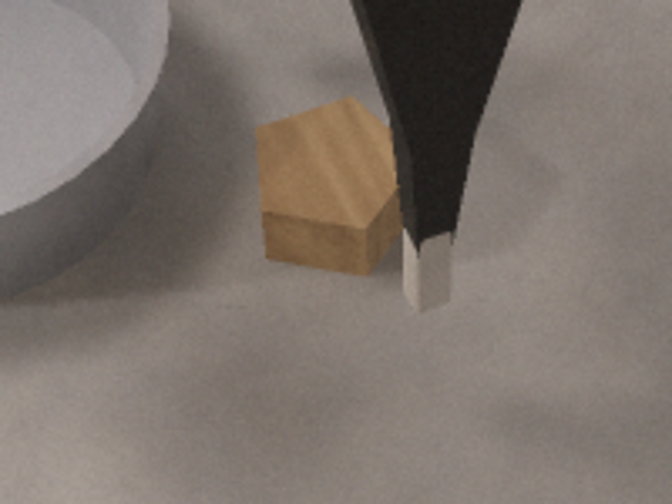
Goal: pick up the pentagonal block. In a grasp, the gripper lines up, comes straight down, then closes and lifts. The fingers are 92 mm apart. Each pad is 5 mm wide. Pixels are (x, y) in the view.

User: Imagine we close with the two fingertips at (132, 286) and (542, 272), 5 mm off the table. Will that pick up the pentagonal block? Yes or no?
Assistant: No
